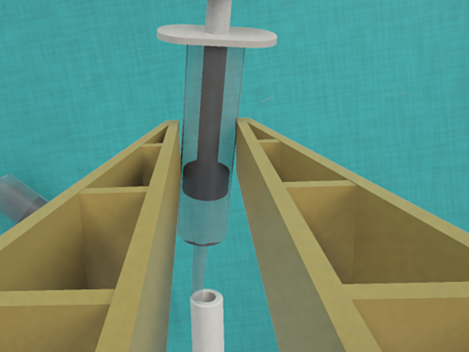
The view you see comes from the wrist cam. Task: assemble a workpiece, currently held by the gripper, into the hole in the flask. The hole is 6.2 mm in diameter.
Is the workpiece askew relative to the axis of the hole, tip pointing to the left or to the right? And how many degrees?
5 deg left

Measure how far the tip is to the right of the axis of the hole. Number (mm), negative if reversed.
-3.1

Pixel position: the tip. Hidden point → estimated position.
(196, 297)

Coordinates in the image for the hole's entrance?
(206, 297)

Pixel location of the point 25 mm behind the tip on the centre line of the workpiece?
(201, 231)

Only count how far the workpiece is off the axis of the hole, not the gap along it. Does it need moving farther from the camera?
Yes.

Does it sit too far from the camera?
No.

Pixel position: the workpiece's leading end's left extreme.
(191, 297)

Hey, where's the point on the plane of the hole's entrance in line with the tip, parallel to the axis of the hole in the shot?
(196, 302)

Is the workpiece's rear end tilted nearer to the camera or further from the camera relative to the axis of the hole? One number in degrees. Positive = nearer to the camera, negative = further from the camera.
+10

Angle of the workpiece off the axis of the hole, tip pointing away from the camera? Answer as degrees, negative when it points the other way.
+10

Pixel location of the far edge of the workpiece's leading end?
(196, 293)

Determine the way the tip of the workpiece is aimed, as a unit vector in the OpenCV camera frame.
[-0.04, 0.91, 0.42]

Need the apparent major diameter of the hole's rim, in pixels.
19

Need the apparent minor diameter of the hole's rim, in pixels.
11

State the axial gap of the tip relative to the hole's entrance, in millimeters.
1.8
